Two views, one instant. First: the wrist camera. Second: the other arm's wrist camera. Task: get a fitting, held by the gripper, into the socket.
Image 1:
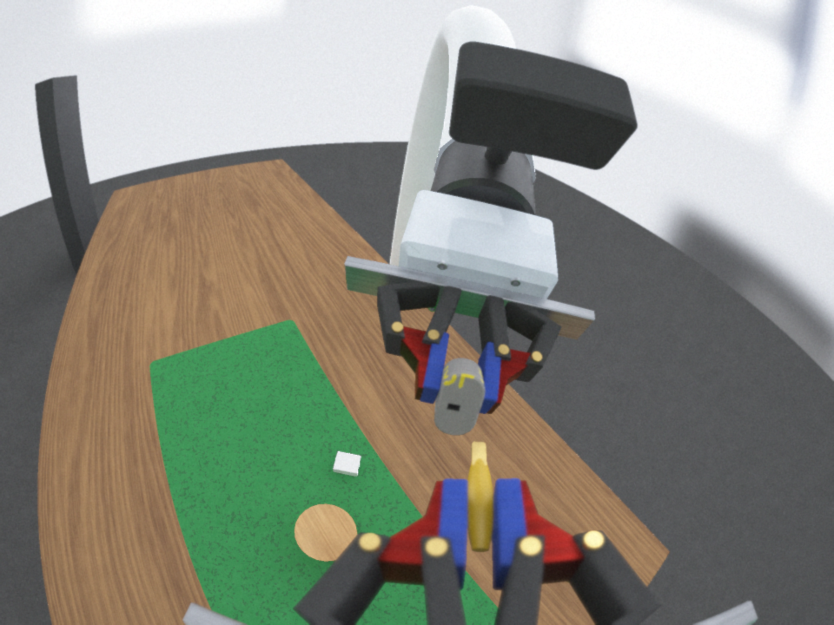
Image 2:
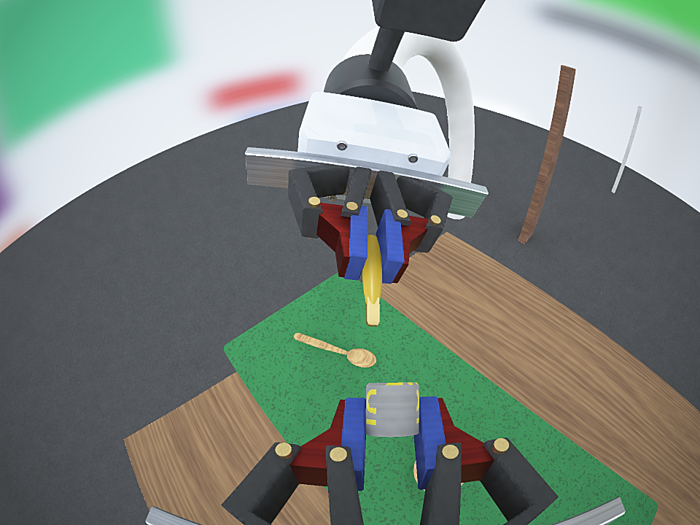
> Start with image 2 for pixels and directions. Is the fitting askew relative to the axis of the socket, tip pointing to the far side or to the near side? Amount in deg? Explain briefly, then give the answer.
Tip at [372, 325]
30 mm back along its center line: [371, 255]
If it were straight, that would be at [372, 248]
The difference has a component of 5.9 px to the far side
At about 1.14 px/mm, that's 5.9 / 1.14 = 5.2 mm
Its tail end leans asin(5.2 / 30) = 10° that way, so its tip points to the near side
=> 10° to the near side
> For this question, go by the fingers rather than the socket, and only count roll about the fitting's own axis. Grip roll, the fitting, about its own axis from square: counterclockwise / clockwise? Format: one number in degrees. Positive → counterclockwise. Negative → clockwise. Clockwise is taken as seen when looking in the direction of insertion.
-3
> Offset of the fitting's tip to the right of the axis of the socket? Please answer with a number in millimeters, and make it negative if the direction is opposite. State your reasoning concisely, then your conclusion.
Tip at [372, 325], socket at [397, 383]
Gap along the axis ≈ 20.2 mm
Pushed straight in, it lands at [372, 383]
Its miss has a component of 25.3 px left
Scale that way ≈ 3.01 px/mm
Offset = 25.3 / 3.01 = 8.4 mm
=> -8.4
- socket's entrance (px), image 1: [453, 407]
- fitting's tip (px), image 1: [478, 443]
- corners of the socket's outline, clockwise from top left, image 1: [448, 402], [460, 405], [458, 411], [446, 409]
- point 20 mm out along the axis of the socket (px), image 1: [454, 437]
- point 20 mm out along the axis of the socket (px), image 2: [396, 325]
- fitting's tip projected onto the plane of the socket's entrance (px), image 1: [474, 412]
